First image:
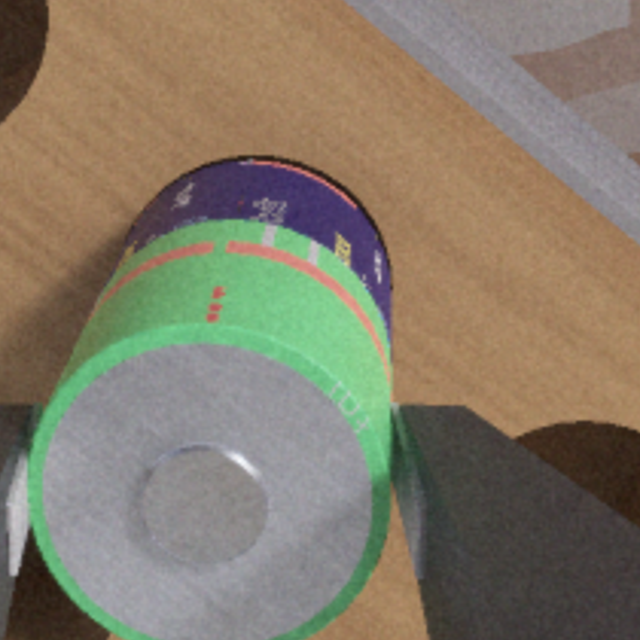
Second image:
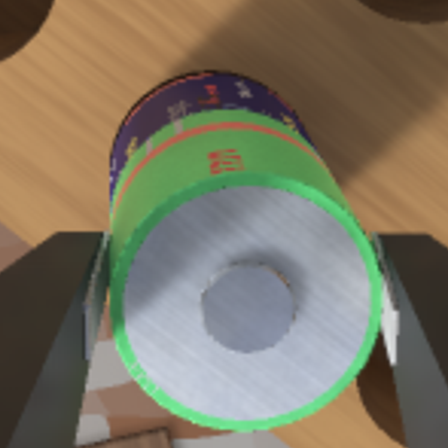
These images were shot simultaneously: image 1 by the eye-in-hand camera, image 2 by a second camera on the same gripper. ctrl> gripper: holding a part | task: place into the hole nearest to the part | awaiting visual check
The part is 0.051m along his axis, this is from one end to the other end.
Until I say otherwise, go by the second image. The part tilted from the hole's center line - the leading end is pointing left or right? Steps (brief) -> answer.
Leading end at [211, 173]
50 mm back along its center line: [247, 305]
If it were straight, that would be at [201, 302]
The difference has a component of 45.3 px right
At about 10.63 px/mm, that's 45.3 / 10.63 = 4.3 mm
Its rear end leans asin(4.3 / 50) = 5° that way, so its leading end points left
=> left
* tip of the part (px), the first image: [252, 293]
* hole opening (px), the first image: [253, 289]
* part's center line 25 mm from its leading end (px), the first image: [232, 381]
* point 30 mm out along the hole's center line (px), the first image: [260, 400]
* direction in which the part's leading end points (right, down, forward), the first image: [0.16, -0.32, 0.93]
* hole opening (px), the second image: [211, 171]
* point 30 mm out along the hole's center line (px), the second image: [206, 238]
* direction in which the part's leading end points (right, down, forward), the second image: [-0.01, -0.26, 0.96]
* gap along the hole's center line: 1.1 mm
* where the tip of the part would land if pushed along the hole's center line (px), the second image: [212, 171]
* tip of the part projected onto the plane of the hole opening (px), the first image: [252, 289]

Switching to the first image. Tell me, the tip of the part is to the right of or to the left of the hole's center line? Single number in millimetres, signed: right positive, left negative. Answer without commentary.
-0.1

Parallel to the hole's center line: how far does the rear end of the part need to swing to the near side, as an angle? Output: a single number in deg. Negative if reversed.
-1
